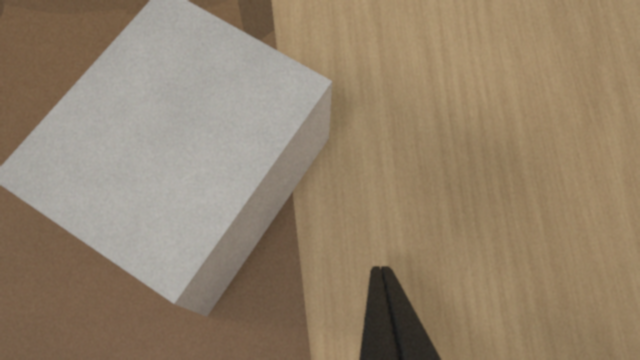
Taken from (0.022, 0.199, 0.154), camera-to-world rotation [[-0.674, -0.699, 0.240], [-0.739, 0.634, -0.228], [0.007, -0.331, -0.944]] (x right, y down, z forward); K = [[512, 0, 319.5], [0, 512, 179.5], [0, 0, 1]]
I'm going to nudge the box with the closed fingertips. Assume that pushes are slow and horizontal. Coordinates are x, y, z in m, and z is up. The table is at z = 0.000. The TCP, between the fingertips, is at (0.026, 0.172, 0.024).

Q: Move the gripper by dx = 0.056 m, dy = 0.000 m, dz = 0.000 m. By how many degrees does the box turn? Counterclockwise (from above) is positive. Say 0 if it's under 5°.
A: 18
